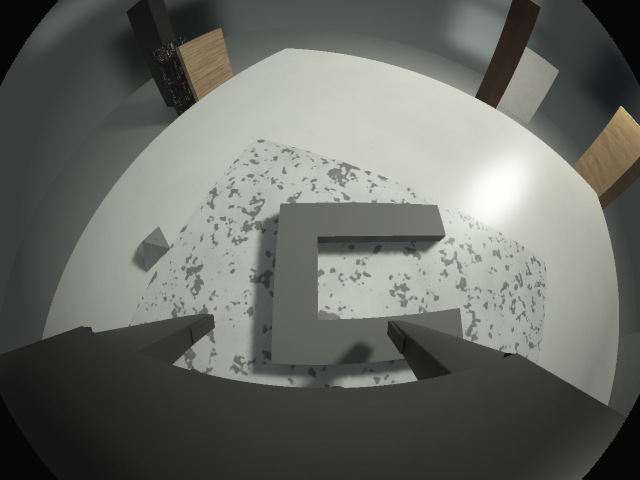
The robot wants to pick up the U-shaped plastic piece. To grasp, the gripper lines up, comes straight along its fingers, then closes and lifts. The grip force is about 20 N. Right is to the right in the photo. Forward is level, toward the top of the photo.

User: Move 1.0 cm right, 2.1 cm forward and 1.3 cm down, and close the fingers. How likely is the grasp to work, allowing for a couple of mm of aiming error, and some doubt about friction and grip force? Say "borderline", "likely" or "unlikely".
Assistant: likely
